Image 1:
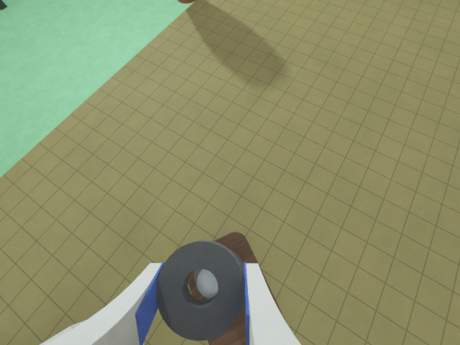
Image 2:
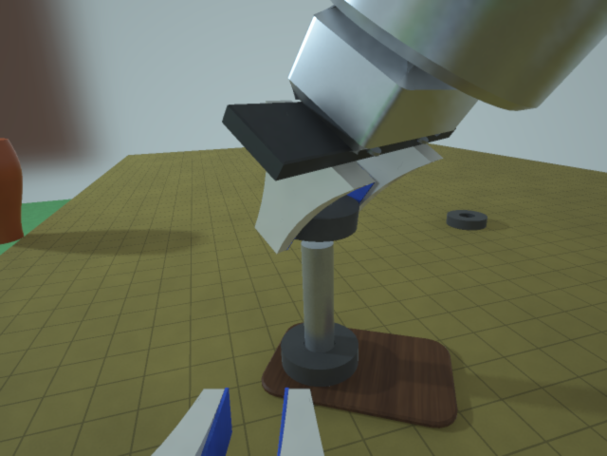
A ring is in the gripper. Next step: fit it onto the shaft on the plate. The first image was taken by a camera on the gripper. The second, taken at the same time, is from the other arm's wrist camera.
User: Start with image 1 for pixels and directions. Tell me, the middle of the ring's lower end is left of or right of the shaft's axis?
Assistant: Left
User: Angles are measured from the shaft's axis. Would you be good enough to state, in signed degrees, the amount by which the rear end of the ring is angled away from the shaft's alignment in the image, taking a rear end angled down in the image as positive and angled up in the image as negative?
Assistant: +7°
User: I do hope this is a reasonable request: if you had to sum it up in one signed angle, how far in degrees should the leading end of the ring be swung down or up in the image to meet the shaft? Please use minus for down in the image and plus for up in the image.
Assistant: -7°
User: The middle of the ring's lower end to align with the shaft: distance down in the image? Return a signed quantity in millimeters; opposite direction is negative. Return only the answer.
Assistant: +1
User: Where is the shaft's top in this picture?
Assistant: x=210, y=281
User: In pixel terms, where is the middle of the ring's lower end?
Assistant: x=203, y=282
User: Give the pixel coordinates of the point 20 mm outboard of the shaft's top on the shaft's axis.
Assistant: x=204, y=286
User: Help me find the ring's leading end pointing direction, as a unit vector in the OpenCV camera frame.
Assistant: [0.04, 0.27, 0.96]
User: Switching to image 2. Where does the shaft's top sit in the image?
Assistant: x=317, y=242
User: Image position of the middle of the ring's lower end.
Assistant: x=312, y=223
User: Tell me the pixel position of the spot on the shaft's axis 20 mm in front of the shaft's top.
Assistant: x=316, y=198
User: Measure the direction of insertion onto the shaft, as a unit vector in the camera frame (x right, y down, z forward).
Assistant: [0.03, 0.94, 0.33]
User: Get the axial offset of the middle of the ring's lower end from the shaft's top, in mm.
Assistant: 10
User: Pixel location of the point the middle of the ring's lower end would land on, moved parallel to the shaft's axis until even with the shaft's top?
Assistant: x=313, y=243
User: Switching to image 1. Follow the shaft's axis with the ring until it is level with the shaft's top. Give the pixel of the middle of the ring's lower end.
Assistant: x=206, y=280
